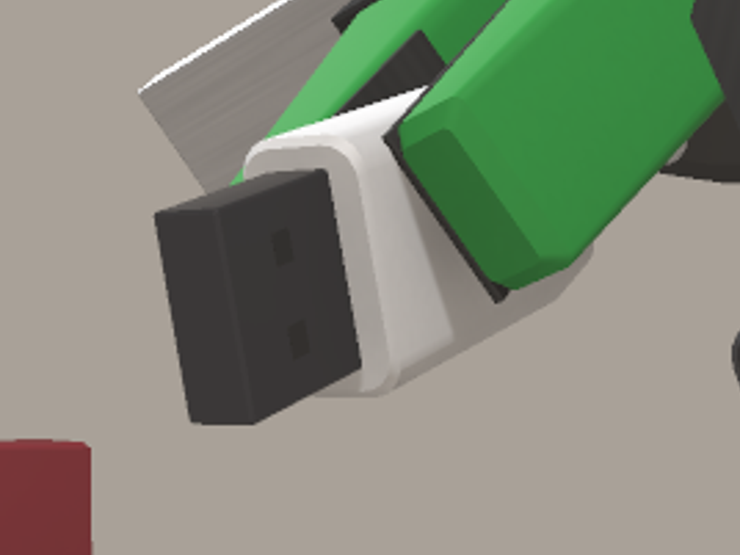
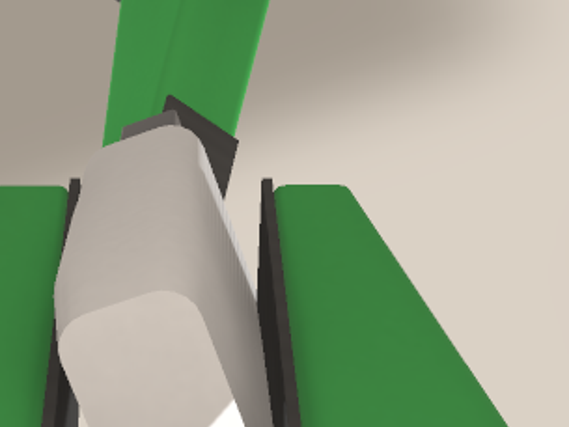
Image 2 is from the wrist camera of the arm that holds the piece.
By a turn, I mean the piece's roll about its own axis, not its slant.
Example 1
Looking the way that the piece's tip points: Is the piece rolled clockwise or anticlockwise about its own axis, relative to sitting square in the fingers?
Anticlockwise
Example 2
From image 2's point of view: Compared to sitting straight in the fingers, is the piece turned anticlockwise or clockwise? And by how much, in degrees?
Anticlockwise, 20°
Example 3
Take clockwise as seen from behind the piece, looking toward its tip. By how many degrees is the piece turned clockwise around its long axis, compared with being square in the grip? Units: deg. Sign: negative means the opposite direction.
-20
